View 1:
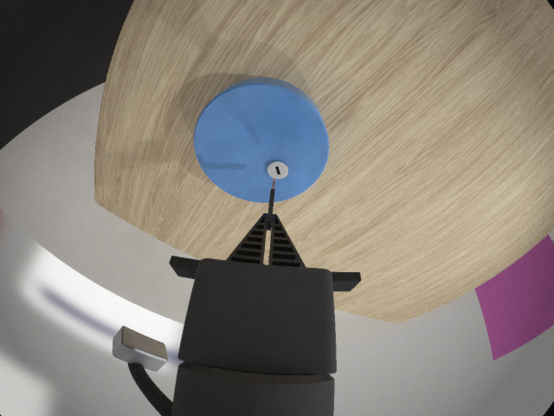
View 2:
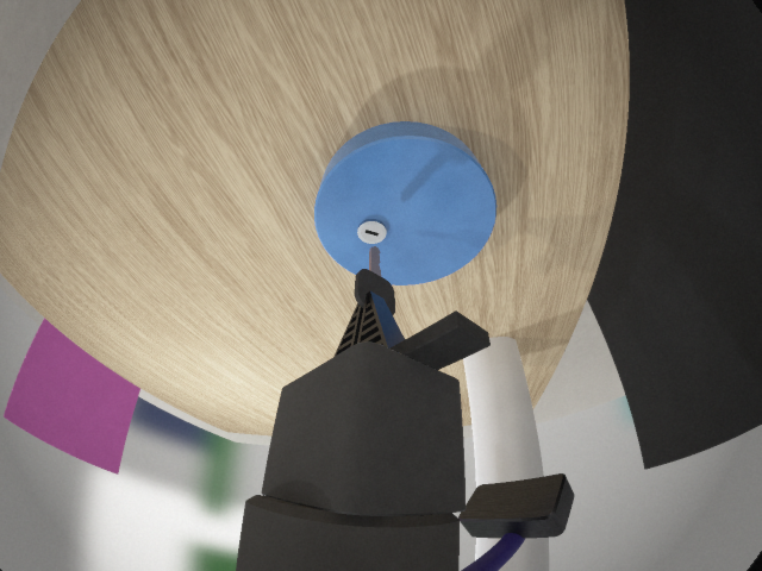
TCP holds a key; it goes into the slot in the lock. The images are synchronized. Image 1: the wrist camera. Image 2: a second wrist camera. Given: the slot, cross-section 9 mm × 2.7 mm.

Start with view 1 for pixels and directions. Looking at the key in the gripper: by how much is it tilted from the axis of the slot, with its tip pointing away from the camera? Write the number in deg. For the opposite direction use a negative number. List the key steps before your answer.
If it were straight, the key would be seen about 37° from end-on
It's seen about 37° from end-on
Its rear end leans 37 - 37 = 0°
=> 0

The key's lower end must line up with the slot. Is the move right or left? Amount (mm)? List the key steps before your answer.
Tip at (274,179), slot at (277,170)
Gap along the axis ≈ 15.7 mm
Pushed straight in, it lands at (275,168)
Its miss has a component of 2.6 px left
Scale that way ≈ 1.13 px/mm
Offset = 2.6 / 1.13 = 2.3 mm
=> right, 2.3 mm

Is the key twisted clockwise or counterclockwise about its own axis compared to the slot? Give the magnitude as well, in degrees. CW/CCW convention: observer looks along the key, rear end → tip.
clockwise, 19°

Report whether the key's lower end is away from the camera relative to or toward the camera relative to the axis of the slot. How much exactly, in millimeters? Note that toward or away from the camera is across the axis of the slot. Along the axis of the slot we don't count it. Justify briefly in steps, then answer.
View 1: tip at (274,179), slot at (277,170)
View 2: tip at (375,248), slot at (371,232)
Let g be the gap along the axis, d the offset away from view 1's camera, and s the offset to the right in view 1
s ≈ -2.3 mm
In view 1 it looks 7.6 mm out along the axis: 0.56 g + 0.83 d + 0.01 s = 7.6
In view 2 it looks 9.1 mm out along the axis: 0.62 g - 0.48 d + 0.62 s = 9.1
Solving: g = 15.8 mm, d = -1.5 mm
=> toward, 1.5 mm
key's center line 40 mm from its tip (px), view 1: (270,214)
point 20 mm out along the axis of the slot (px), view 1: (276,184)
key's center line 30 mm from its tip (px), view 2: (375,285)
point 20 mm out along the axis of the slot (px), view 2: (371,253)
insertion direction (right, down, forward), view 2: [0.01, -0.74, 0.67]
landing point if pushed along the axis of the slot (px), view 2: (376,232)
